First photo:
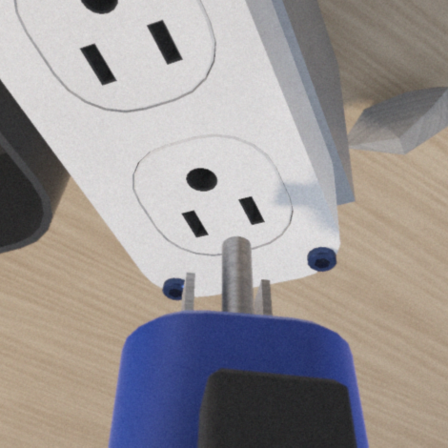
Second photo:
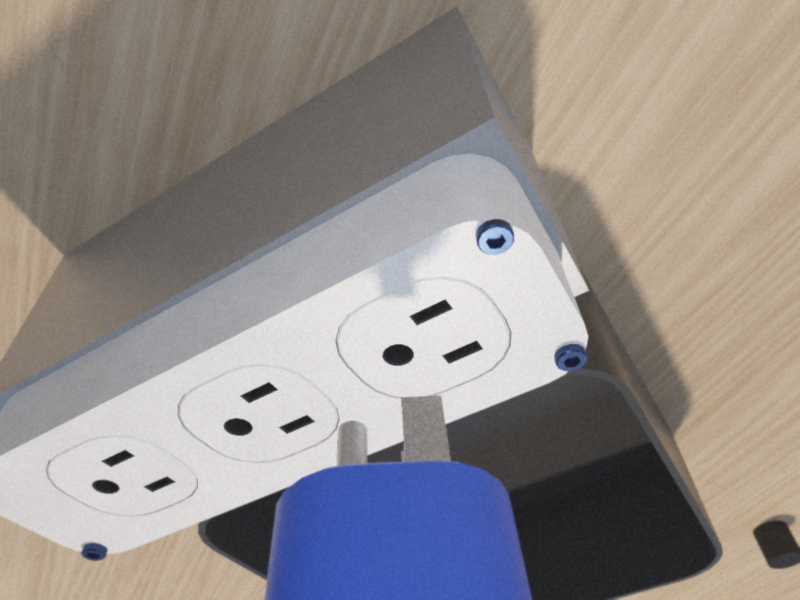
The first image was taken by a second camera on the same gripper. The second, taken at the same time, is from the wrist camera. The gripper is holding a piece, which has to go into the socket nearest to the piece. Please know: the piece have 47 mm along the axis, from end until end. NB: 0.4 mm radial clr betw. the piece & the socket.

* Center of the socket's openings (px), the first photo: (213, 200)
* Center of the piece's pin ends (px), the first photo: (230, 267)
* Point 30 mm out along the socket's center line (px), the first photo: (196, 326)
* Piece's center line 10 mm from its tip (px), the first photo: (231, 318)
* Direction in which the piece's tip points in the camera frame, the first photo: [-0.02, -0.66, 0.75]
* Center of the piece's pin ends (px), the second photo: (388, 426)
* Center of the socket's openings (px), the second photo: (424, 343)
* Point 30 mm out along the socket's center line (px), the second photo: (436, 478)
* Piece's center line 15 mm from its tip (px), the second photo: (392, 506)
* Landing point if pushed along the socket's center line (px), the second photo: (385, 329)
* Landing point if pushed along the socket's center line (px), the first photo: (238, 177)

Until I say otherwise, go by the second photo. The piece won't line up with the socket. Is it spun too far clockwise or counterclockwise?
It's spun 31° too far clockwise.

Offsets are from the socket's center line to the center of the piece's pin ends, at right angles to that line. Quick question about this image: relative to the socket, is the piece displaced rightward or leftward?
It's displaced leftward.

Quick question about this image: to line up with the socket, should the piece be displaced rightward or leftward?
It should be displaced rightward.

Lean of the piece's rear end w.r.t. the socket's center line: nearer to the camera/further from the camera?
Nearer

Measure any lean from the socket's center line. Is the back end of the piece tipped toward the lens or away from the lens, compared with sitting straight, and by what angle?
Toward the lens, 5°

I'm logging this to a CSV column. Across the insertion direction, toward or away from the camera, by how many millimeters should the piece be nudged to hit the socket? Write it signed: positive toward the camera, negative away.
-4.3

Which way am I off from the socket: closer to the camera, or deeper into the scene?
Closer to the camera.

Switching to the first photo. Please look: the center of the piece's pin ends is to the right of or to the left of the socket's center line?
Right

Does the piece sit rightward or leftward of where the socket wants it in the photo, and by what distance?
Rightward, 4.5 mm

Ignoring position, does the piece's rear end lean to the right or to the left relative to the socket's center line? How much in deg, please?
5° right

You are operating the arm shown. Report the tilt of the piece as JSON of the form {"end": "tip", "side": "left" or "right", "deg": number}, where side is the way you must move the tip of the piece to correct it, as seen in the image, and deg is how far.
{"end": "tip", "side": "right", "deg": 5}
